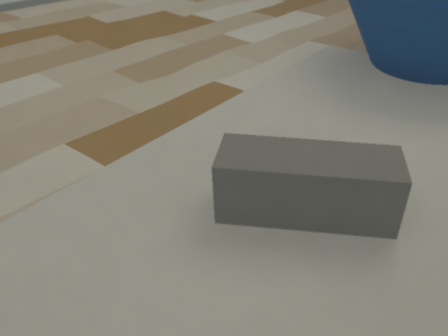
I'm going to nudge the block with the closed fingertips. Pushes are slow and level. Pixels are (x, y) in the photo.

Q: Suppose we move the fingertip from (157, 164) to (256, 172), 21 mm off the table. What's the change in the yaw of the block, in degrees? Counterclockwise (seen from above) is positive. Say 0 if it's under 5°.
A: 0
